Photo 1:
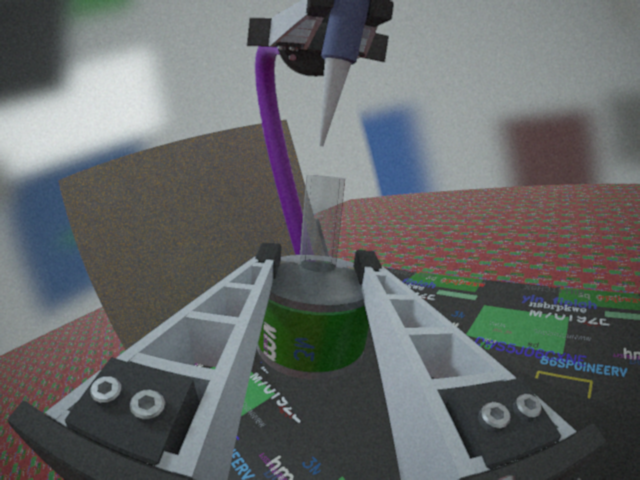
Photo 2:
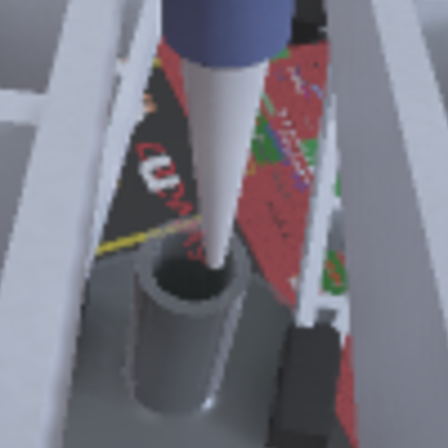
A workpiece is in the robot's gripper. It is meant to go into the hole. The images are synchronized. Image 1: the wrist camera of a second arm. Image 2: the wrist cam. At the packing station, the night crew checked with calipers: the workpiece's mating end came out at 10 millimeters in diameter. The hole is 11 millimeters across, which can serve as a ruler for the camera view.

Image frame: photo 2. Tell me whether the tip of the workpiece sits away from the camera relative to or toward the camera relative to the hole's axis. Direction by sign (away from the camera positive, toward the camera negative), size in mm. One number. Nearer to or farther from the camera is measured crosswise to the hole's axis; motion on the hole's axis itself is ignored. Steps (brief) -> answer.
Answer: Photo 2: tip at (215, 263), hole at (193, 265)
Photo 1: tip at (321, 146), hole at (325, 176)
Let g be the gap along the axis, d the offset away from photo 2's camera, and s the offset to the right in photo 2
s ≈ 2.6 mm
In photo 2 it looks 0.7 mm out along the axis: 0.48 g + 0.88 d - 0.01 s = 0.7
In photo 1 it looks 12.1 mm out along the axis: 1.0 g - 0.04 d = 12.1
Solving: g = 11.9 mm, d = -5.7 mm
Answer: -5.7
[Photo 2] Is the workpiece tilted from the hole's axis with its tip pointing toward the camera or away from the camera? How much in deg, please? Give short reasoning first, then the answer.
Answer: If it were straight, the workpiece would be seen about 29° from end-on
It's seen about 43° from end-on
Its rear end leans 43 - 29 = 14° away from the camera, so its tip points toward the camera
Answer: 14° toward
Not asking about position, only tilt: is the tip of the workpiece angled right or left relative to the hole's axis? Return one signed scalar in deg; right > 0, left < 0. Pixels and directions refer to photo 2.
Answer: 6
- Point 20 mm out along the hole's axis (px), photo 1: (330, 124)
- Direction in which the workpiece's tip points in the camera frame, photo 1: [-0.18, 0.86, 0.47]
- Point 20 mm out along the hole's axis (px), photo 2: (208, 186)
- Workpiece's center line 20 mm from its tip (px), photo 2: (220, 142)
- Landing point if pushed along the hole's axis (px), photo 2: (205, 305)
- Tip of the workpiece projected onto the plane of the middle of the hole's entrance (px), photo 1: (318, 175)
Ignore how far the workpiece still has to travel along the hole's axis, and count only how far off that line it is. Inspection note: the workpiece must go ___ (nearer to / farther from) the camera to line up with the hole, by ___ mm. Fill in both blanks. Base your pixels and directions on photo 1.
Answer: Nearer to, 5.6 mm
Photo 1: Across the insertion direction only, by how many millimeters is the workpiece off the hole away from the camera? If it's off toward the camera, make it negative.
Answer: +5.6 mm
